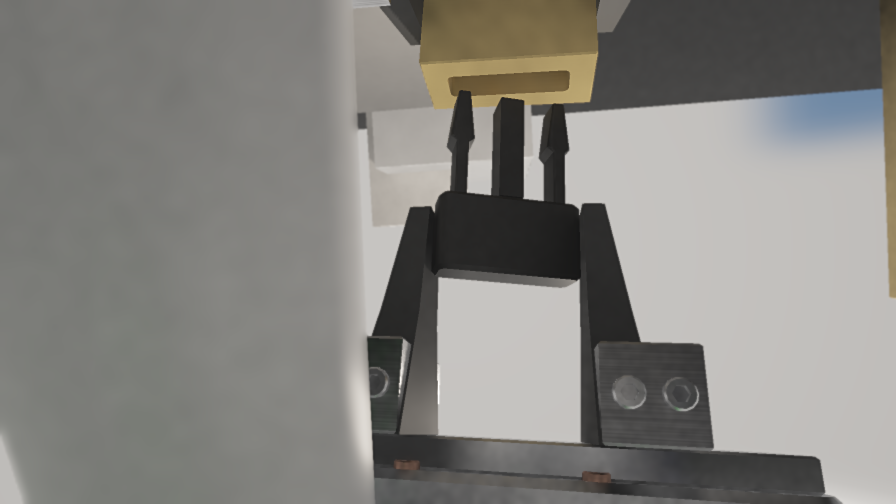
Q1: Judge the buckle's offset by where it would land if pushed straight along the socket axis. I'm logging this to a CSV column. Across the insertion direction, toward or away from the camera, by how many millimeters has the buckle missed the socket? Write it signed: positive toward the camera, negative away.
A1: -0.8
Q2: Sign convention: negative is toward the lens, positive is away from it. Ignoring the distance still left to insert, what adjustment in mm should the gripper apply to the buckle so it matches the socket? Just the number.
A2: -0.8
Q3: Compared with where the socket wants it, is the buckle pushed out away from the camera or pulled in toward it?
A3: Pushed out
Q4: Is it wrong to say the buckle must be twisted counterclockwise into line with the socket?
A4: No
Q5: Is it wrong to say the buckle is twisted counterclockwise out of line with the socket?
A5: Yes
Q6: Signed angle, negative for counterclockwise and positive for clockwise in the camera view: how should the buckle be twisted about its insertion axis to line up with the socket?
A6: -19°
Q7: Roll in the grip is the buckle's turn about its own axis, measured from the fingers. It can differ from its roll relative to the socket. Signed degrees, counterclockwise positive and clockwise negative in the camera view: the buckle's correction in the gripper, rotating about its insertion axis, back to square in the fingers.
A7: 19°
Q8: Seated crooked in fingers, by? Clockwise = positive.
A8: +19°
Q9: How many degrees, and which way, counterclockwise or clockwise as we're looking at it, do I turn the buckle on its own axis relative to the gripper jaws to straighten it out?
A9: 19 degrees counterclockwise
